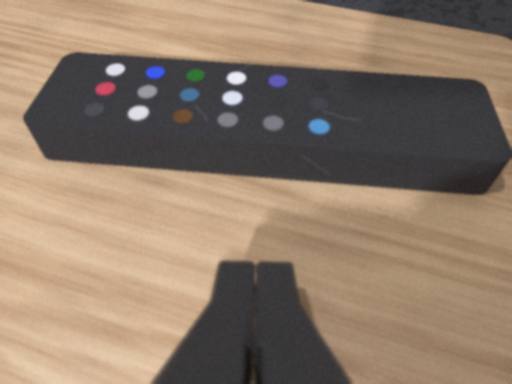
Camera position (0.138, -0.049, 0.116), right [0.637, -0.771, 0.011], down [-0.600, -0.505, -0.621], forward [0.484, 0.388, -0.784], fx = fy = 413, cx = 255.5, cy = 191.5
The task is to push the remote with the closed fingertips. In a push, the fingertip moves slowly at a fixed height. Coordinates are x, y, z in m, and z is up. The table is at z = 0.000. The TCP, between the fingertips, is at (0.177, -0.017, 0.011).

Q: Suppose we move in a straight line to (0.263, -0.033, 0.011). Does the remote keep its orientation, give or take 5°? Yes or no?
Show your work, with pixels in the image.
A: The push goes from (255, 286) to (440, 142).
In the image, it goes mostly right.
The center of mass is at (264, 118).
The push's line passes below the center of mass.
Pushing right, below the center of mass, turns it counterclockwise.
Answer: No

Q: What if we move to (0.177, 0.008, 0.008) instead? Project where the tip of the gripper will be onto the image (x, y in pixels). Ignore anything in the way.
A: (191, 241)
